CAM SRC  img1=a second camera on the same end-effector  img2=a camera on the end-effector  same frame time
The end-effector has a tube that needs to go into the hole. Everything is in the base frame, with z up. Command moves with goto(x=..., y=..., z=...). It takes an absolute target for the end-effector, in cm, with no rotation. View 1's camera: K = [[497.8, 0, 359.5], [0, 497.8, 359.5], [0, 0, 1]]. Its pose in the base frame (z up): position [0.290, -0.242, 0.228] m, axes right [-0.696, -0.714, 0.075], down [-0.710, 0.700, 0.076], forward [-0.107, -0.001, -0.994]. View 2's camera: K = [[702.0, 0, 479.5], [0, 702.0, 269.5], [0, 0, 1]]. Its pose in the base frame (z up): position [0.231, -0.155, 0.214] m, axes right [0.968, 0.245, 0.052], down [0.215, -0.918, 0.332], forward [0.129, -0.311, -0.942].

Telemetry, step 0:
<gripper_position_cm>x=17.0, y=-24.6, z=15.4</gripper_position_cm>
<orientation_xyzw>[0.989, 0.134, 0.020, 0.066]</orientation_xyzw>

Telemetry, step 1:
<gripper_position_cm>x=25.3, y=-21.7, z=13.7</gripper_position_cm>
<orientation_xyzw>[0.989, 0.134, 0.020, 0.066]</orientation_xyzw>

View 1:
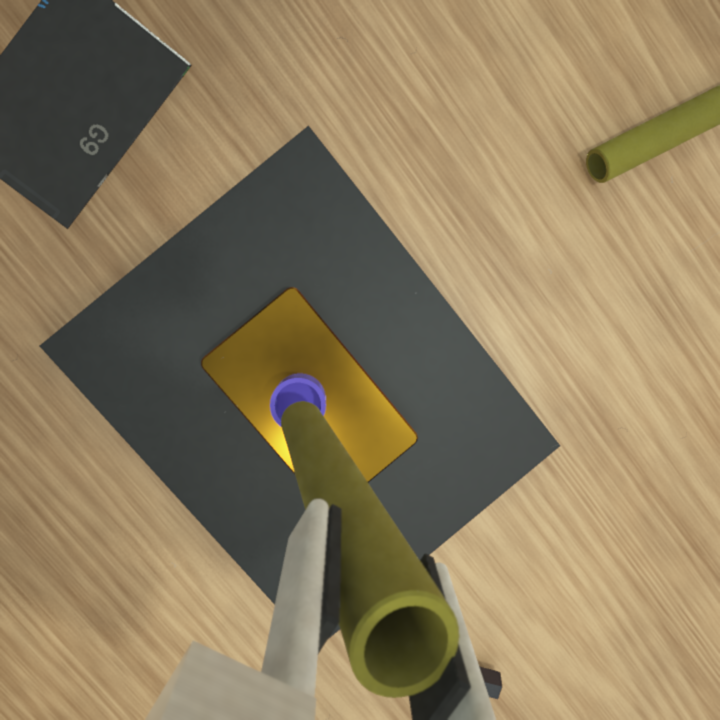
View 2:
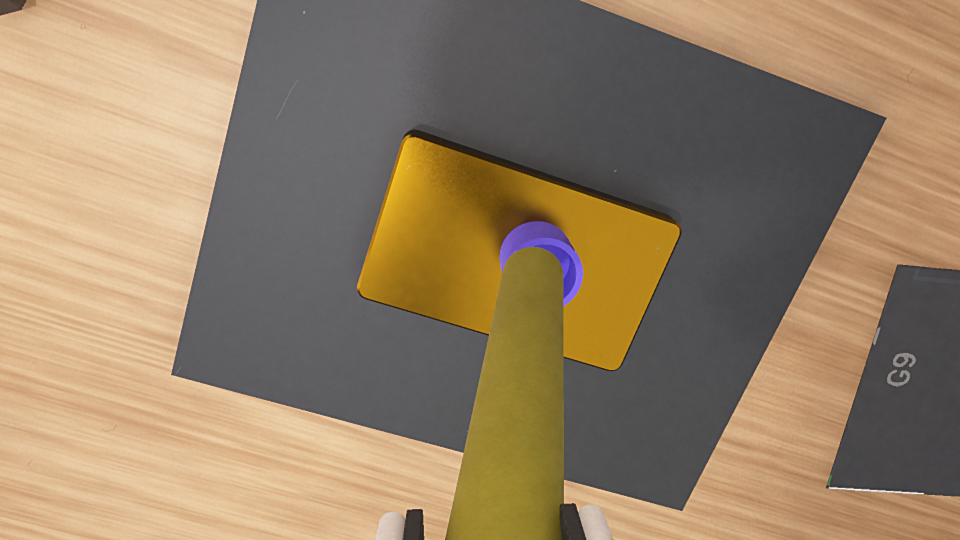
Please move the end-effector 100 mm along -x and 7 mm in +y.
goto(x=15.3, y=-21.0, z=13.7)

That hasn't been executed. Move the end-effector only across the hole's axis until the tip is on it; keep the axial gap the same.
goto(x=25.8, y=-21.9, z=13.7)
